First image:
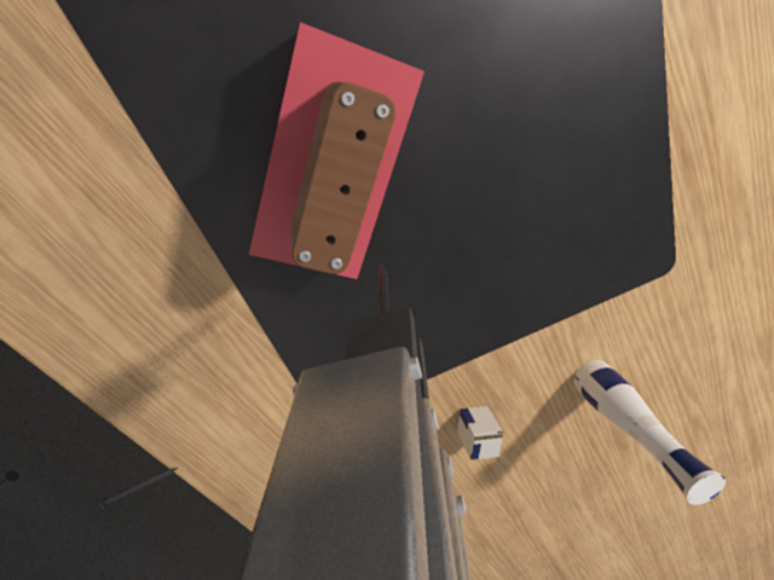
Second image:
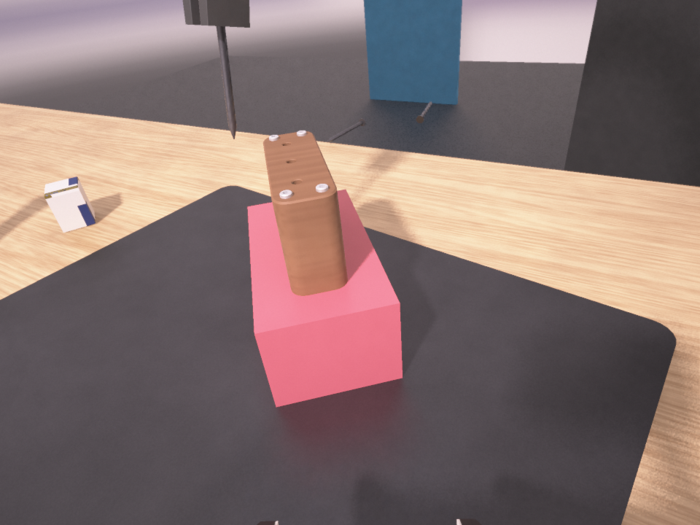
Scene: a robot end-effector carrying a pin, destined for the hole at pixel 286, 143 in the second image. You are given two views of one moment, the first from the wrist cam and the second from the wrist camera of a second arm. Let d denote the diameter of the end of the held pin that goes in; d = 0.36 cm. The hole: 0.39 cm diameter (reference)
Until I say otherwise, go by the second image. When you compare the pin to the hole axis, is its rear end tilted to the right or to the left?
right
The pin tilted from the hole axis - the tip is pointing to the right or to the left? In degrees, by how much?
left, 7 degrees
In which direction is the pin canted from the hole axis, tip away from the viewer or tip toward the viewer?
toward
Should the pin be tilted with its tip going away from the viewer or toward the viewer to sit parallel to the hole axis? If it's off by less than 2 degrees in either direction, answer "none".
away
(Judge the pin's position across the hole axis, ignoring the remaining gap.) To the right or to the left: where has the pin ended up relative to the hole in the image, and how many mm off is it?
To the left, 22.6 mm
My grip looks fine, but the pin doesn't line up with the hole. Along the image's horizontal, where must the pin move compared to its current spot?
To the right of it.
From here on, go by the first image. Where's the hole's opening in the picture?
(330, 240)
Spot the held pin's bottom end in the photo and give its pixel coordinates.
(382, 265)
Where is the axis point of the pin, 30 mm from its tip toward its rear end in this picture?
(384, 305)
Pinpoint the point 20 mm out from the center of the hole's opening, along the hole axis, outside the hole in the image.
(334, 258)
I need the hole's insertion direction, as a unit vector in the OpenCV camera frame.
[-0.19, -0.43, 0.88]
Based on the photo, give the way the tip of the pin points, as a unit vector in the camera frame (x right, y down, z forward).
[-0.04, -0.53, 0.85]
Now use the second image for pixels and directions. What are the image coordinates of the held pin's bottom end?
(234, 139)
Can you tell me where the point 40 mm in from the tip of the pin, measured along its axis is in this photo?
(222, 40)
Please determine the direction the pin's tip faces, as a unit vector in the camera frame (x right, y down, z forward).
[0.01, 0.90, 0.43]
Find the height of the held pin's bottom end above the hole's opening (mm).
4.8 mm
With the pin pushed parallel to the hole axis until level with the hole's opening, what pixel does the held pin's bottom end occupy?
(236, 149)
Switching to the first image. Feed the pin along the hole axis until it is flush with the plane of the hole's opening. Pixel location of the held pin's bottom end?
(380, 261)
